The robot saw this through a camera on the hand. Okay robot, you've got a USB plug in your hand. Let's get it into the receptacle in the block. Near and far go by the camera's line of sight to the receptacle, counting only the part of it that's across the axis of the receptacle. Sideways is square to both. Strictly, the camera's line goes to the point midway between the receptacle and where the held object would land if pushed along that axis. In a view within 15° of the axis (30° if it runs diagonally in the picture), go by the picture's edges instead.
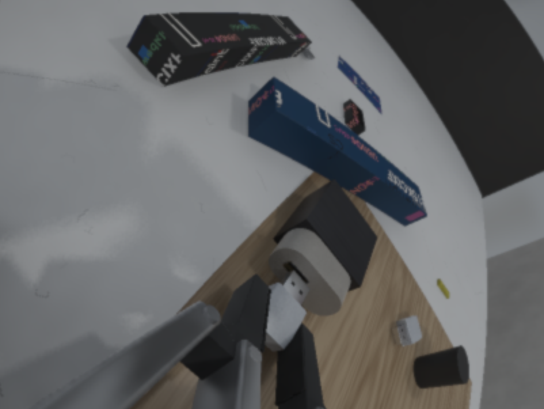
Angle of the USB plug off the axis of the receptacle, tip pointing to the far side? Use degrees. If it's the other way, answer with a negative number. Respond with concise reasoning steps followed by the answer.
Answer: If it were straight, the USB plug would be seen about 48° from end-on
It's seen about 51° from end-on
Its tail end leans 51 - 48 = 3° to the far side, so its tip points to the near side
Answer: -3

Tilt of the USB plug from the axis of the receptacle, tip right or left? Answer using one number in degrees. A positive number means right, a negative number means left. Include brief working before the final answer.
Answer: Tip at [298, 280]
30 mm back along its center line: [267, 331]
If it were straight, that would be at [270, 330]
The difference has a component of 2.0 px left
At about 2.58 px/mm, that's 2.0 / 2.58 = 0.8 mm
Its tail end leans asin(0.8 / 30) = 2° that way, so its tip points right
Answer: 2

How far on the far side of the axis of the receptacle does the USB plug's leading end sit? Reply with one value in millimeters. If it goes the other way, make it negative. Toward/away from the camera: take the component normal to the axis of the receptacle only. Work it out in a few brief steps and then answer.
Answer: Tip at [298, 280], receptacle at [295, 273]
Gap along the axis ≈ 1.6 mm
Pushed straight in, it lands at [300, 278]
Its miss has a component of 1.8 px to the far side
Scale that way ≈ 1.53 px/mm
Offset = 1.8 / 1.53 = 1.2 mm
Answer: 1.2

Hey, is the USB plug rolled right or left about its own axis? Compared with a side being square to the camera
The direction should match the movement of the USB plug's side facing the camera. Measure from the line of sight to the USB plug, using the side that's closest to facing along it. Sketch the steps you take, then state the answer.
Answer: Across its tip, its midline runs from [290, 270] to [307, 290]
Square to the camera, that would run from [287, 273] to [310, 287]
So it's rolled about 26° right
Answer: right

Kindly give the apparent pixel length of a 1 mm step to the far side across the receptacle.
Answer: 1.5

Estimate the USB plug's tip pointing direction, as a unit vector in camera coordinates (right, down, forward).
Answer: [0.43, -0.66, 0.62]

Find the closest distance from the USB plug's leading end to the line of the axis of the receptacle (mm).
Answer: 3.1
